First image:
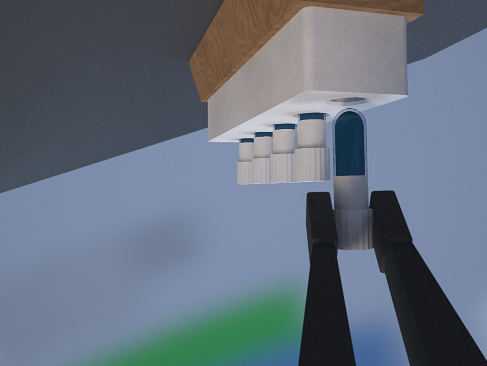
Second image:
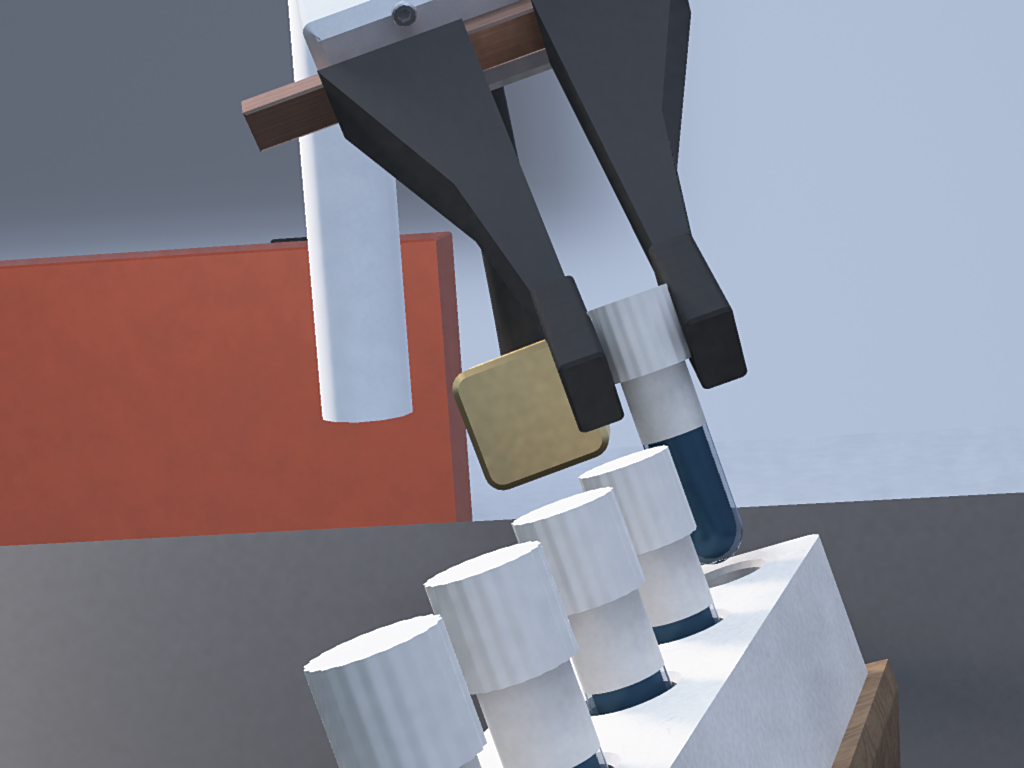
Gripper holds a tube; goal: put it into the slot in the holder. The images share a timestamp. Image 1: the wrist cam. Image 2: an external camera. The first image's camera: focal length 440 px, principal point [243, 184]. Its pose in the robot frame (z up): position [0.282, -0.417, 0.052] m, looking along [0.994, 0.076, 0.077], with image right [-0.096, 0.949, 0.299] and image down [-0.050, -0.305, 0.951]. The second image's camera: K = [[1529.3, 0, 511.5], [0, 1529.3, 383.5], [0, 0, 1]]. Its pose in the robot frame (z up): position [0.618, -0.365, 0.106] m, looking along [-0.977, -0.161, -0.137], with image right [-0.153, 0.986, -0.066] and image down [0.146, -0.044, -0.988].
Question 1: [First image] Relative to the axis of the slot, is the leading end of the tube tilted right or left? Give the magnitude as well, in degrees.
0 degrees
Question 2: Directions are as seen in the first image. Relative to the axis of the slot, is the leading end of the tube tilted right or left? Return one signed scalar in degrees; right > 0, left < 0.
0
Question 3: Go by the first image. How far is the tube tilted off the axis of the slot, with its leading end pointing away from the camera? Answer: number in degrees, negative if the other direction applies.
0
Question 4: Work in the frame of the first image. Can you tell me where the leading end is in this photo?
[348, 108]
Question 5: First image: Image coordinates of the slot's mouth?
[348, 101]
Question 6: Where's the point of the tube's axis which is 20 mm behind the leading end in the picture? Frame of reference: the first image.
[350, 178]
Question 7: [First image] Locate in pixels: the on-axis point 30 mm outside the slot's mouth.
[350, 206]
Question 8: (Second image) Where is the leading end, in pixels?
[719, 561]
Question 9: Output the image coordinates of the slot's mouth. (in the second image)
[724, 575]
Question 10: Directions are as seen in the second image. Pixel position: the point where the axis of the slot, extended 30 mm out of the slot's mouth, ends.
[652, 376]
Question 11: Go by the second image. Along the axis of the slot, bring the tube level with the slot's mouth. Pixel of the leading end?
[724, 575]
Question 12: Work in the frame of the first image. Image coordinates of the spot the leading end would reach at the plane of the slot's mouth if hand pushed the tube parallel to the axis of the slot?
[348, 101]
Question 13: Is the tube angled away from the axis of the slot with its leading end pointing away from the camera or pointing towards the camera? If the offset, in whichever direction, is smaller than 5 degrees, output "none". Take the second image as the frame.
none
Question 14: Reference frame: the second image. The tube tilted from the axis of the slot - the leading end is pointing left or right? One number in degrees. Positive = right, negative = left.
0
